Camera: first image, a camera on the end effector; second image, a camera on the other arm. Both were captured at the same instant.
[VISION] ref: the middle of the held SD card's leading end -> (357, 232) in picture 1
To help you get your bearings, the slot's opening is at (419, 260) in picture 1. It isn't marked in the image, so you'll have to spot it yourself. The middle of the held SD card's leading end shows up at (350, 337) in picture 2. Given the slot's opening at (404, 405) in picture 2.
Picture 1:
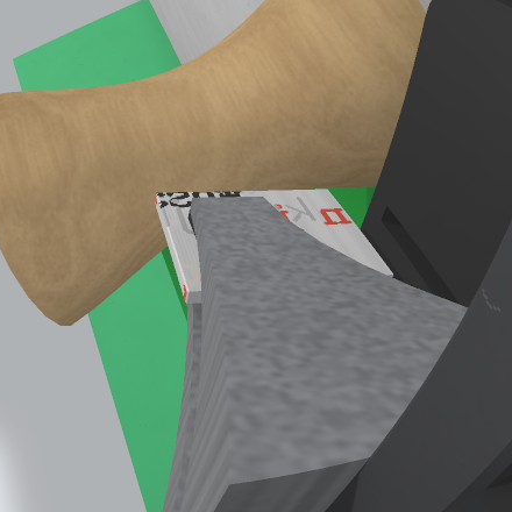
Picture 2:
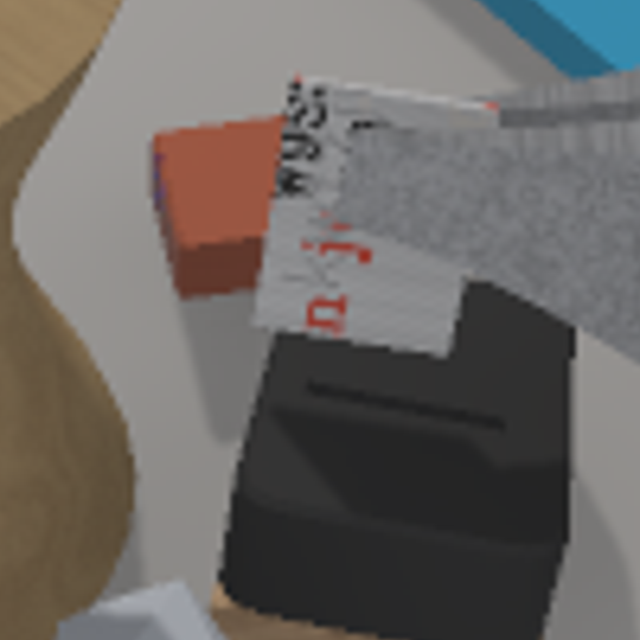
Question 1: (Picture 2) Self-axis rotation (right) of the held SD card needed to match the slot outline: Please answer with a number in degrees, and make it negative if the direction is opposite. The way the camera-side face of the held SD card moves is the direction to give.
-3
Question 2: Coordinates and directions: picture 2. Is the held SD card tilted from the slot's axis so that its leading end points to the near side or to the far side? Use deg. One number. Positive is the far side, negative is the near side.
0
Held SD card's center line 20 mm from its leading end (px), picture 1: (246, 239)
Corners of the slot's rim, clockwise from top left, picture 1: (386, 205), (463, 309), (453, 325), (380, 220)
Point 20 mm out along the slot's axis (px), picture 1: (314, 270)
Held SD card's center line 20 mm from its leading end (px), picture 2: (377, 188)
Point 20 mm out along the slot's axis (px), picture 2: (434, 261)
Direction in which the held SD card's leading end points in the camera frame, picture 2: [-0.10, 0.83, 0.55]
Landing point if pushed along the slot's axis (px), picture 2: (339, 394)
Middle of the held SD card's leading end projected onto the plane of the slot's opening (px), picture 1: (395, 230)
